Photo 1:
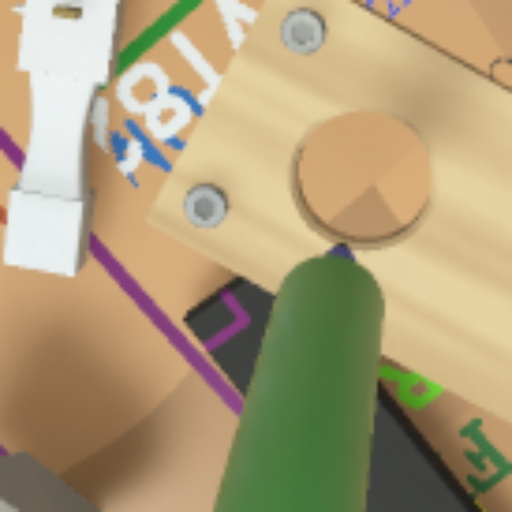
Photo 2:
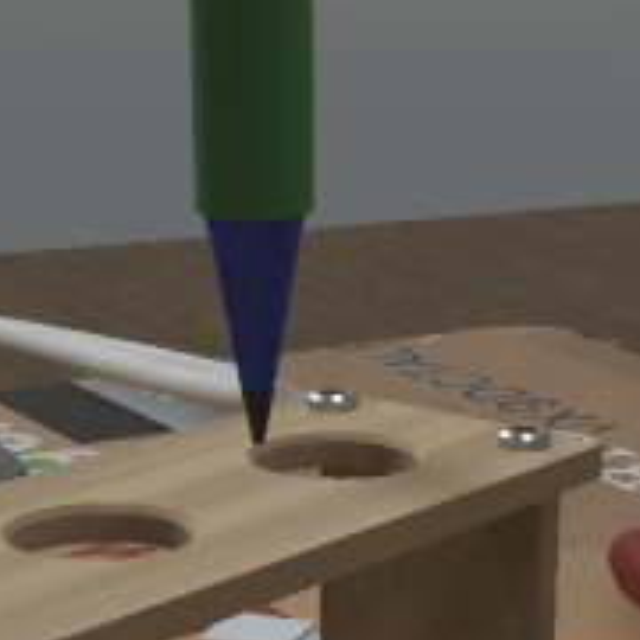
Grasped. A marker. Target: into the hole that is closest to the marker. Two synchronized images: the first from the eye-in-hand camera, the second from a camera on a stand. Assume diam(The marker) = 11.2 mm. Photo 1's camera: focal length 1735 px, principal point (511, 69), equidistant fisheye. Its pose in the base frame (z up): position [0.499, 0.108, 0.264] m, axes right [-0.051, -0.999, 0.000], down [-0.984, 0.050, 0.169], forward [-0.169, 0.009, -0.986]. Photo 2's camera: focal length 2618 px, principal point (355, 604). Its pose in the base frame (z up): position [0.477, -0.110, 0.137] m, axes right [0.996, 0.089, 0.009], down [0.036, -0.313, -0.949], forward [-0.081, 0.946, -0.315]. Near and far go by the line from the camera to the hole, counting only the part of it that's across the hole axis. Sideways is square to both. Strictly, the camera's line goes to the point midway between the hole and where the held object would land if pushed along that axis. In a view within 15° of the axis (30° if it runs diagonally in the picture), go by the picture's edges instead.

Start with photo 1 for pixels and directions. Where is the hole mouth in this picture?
(363, 179)
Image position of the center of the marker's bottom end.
(342, 246)
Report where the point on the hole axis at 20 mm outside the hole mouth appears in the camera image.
(347, 224)
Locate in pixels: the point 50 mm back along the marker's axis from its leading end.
(311, 403)
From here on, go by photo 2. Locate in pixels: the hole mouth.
(337, 454)
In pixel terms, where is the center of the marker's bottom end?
(258, 442)
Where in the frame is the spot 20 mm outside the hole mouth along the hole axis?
(338, 243)
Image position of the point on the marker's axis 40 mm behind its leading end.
(251, 16)
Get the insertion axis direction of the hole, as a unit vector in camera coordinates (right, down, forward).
[-0.01, 0.95, 0.31]
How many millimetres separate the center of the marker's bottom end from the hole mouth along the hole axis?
0 mm
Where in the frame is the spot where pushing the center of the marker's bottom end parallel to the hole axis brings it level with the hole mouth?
(258, 444)
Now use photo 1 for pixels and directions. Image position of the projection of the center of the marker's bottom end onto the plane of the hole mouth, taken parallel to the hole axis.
(342, 246)
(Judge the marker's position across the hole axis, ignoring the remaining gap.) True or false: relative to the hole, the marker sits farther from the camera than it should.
True
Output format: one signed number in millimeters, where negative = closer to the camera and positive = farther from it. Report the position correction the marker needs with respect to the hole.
-8
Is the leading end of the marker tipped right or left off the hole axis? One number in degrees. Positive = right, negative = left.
-2
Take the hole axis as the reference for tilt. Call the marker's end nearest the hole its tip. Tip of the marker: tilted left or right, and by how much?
Left by 2°
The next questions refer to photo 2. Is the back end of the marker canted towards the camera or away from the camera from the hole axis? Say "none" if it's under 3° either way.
none
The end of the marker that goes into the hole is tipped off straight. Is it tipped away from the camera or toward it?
away
